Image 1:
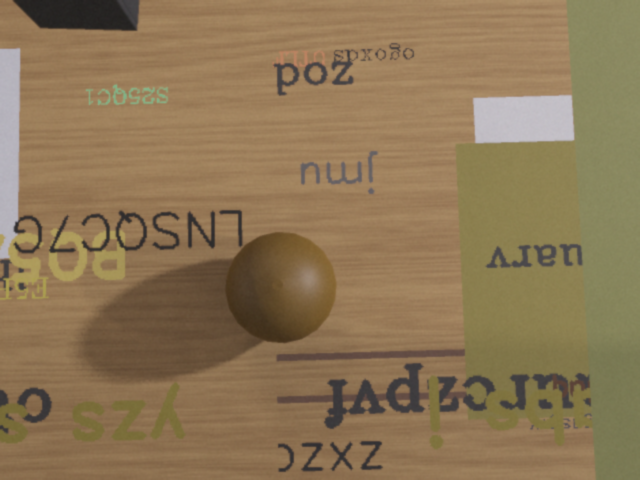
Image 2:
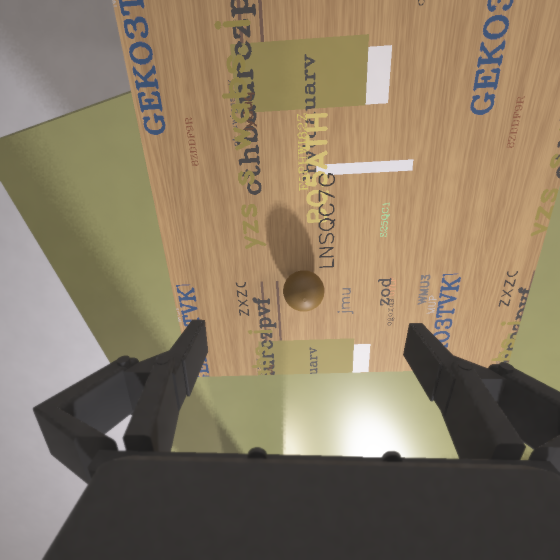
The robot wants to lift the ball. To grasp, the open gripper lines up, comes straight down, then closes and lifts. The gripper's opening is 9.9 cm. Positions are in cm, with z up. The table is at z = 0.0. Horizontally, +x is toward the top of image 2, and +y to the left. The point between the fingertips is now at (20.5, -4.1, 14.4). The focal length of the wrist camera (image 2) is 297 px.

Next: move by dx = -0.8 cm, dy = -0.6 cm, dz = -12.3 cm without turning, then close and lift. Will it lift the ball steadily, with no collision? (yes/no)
no

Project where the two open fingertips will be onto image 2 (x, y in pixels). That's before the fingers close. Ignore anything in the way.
(249, 267) and (360, 269)

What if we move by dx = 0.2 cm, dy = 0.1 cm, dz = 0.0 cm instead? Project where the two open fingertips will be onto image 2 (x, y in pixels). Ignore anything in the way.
(204, 332) and (404, 335)

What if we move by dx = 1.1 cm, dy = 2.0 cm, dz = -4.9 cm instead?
(192, 278) and (347, 280)

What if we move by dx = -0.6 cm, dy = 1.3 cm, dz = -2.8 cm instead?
(197, 317) and (363, 320)

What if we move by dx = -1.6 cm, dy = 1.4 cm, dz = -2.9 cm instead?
(198, 331) and (361, 334)
